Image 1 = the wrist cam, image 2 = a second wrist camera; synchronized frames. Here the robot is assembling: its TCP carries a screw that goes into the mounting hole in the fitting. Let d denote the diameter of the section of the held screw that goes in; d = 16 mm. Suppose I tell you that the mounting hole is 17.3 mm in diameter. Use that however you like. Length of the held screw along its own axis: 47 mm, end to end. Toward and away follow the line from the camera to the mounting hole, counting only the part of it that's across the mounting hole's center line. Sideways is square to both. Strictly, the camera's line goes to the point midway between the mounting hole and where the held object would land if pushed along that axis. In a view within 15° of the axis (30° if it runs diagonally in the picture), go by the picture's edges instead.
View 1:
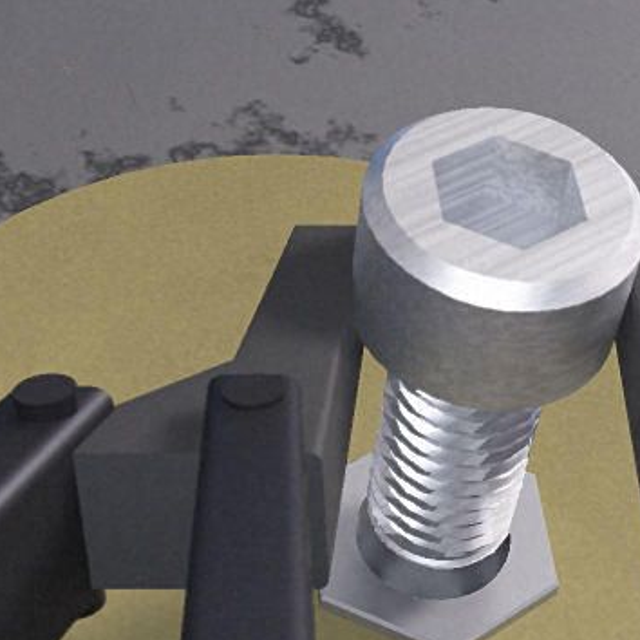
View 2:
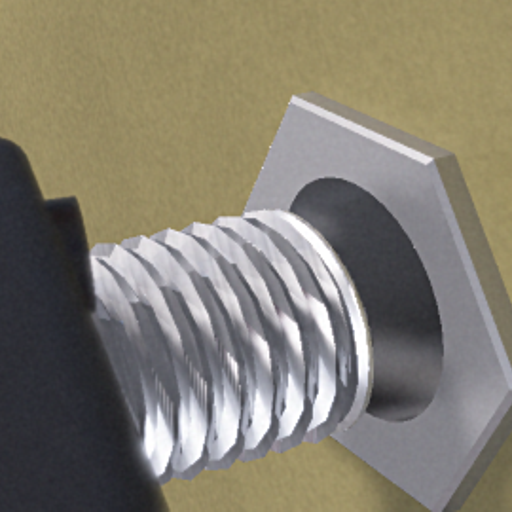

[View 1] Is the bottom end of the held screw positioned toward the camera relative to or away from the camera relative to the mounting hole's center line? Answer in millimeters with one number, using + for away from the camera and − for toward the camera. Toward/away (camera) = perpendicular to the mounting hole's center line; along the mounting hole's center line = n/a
-1

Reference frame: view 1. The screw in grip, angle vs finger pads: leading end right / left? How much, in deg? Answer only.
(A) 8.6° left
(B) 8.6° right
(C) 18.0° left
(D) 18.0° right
A

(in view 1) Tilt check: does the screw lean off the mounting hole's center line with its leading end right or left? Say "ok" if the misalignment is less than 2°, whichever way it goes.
ok

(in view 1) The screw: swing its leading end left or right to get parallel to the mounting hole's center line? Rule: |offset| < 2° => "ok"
ok

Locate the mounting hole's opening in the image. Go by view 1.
(433, 531)

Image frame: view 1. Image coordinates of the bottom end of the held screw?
(438, 509)

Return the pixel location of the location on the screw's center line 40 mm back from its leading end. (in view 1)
(496, 248)

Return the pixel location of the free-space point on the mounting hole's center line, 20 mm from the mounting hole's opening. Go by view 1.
(456, 419)

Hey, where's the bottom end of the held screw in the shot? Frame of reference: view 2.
(305, 317)

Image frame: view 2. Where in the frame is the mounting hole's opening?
(357, 297)

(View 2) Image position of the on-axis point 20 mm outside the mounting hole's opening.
(117, 359)

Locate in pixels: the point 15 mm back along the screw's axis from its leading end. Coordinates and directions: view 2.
(121, 364)

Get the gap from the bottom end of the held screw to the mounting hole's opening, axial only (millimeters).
5 mm

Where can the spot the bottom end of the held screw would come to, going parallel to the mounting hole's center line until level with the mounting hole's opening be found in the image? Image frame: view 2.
(362, 302)

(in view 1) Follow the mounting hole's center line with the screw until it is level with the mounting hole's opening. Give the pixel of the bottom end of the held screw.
(432, 536)

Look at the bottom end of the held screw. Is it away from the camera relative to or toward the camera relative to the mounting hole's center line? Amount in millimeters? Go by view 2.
0 mm

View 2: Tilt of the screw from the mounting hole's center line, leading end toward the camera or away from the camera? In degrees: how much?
Away, 0.2°
